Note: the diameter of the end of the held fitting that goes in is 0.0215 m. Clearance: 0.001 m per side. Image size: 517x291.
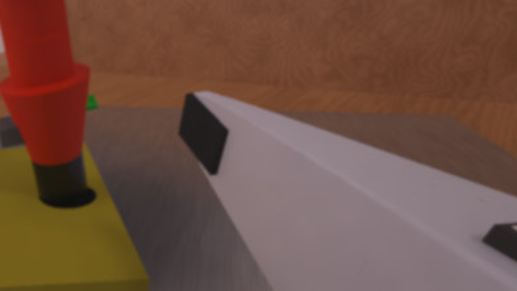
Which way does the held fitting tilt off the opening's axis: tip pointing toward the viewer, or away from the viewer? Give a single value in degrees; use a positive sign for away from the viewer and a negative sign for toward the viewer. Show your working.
If it were straight, the held fitting would be seen about 64° from end-on
It's seen about 57° from end-on
Its tail end leans 64 - 57 = 7° toward the viewer, so its tip points away from the viewer
Answer: 7
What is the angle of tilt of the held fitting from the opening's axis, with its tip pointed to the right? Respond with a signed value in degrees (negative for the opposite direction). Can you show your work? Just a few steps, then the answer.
Tip at x=62, y=189
50 mm back along its center line: x=43, y=79
If it were straight, that would be at x=57, y=73
The difference has a component of 14.4 px to the left
At about 2.65 px/mm, that's 14.4 / 2.65 = 5.4 mm
Its tail end leans asin(5.4 / 50) = 6° that way, so its tip points to the right
Answer: 6
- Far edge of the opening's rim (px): x=66, y=183
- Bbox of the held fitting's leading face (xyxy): [39, 176, 86, 203]
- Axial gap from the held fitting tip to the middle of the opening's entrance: 2.1 mm
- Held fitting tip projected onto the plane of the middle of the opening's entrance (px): x=62, y=194
